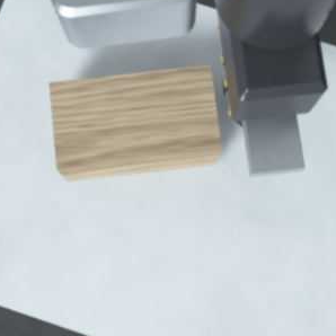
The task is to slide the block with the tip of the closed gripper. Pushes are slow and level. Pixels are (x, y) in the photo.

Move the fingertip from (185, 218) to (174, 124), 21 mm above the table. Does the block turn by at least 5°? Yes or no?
Yes
